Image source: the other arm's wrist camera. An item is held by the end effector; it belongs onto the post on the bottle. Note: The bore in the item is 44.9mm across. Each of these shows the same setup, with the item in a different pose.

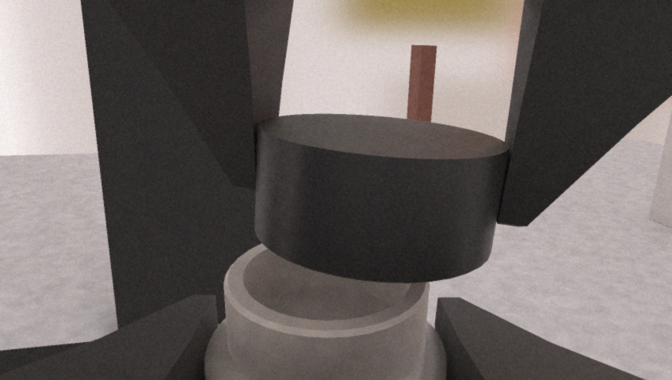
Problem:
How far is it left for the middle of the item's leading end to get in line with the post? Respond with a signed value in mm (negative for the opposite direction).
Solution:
9.1
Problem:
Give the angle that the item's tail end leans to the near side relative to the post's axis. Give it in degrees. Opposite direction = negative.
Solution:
-4
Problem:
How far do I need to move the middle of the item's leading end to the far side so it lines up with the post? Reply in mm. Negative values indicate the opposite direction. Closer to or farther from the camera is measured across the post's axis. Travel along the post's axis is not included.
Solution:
0.1

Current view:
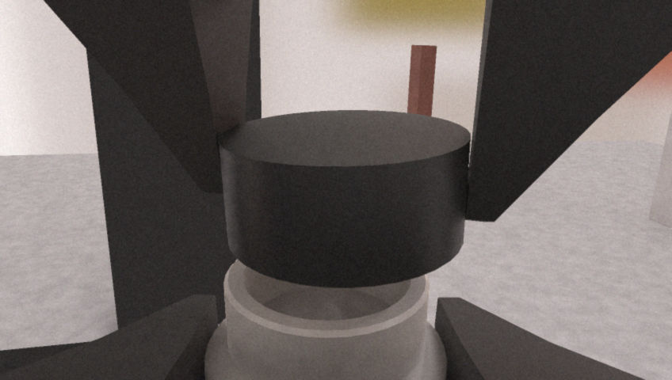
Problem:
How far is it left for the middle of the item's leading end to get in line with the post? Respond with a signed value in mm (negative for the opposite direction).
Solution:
3.7
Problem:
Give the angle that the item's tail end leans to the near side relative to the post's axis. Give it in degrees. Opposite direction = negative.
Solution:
-1
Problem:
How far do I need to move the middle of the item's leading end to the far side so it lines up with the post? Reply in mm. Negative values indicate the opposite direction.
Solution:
0.0

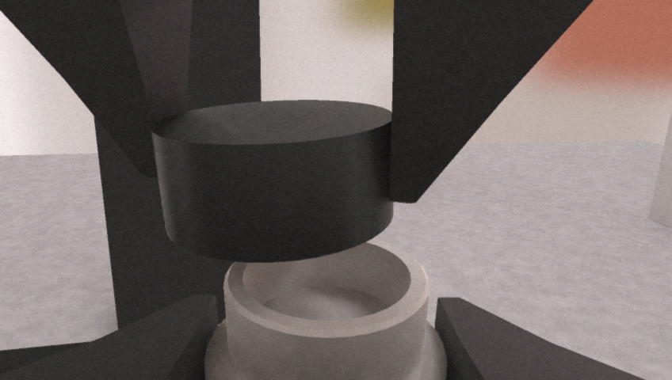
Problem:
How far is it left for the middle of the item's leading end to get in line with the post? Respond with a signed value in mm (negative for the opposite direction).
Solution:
-9.7
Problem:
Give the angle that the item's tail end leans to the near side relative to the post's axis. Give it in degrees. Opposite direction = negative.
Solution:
-2
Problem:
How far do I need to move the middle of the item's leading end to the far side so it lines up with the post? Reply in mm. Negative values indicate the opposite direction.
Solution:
-5.4
